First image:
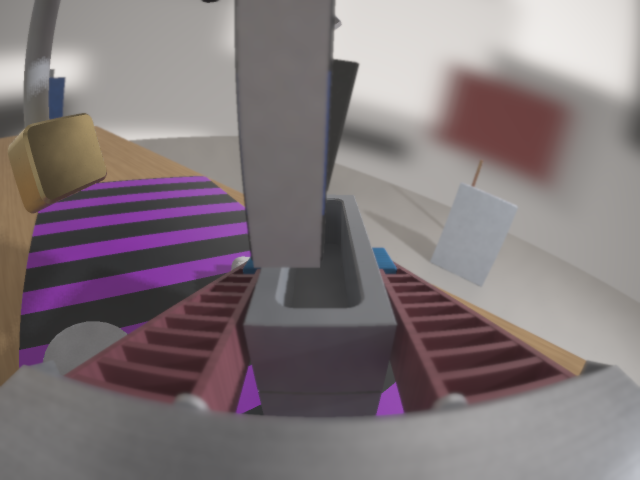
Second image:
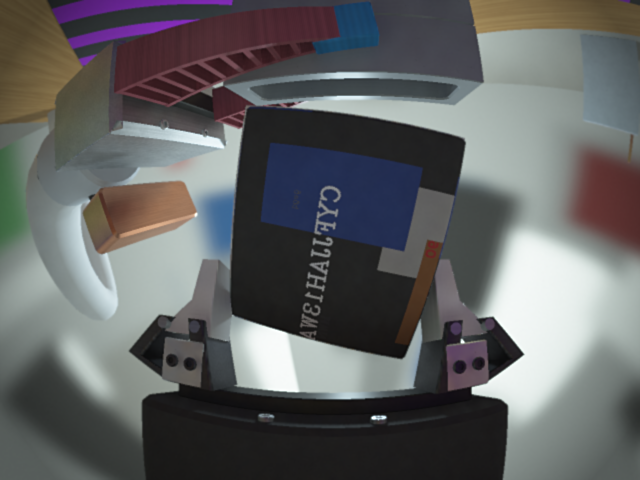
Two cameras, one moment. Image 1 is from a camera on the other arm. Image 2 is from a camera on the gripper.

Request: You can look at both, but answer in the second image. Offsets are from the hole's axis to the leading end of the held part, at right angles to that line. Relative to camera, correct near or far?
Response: Far
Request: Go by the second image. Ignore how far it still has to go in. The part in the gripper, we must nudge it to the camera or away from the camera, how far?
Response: Away from the camera, 9.8 mm.
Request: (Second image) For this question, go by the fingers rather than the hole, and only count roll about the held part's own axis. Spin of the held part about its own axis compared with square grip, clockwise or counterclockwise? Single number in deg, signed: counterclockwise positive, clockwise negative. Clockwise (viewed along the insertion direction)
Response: 10.4
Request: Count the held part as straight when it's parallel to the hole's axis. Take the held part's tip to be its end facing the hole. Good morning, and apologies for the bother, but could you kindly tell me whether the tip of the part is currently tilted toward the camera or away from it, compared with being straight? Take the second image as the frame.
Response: Toward
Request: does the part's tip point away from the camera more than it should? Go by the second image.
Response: no
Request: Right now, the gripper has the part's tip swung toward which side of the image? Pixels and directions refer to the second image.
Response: Right
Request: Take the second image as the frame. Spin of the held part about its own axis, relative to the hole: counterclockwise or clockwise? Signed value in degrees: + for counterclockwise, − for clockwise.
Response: 3.0
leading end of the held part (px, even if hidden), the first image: (291,191)
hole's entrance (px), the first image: (319,234)
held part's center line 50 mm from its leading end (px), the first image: (291,41)
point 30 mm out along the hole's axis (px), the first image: (319,150)
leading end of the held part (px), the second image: (354,118)
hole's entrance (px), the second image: (353,87)
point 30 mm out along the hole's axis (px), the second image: (353,158)
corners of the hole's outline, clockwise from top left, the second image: (246,88), (461,85), (445,100), (264,101)
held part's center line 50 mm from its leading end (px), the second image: (332,247)
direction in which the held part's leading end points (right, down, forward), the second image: [0.16, -0.95, -0.27]
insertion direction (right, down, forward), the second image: [0.00, -0.98, -0.22]
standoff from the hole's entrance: 15.7 mm
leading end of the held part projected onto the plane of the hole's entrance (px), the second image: (353,79)
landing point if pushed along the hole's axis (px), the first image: (293,233)
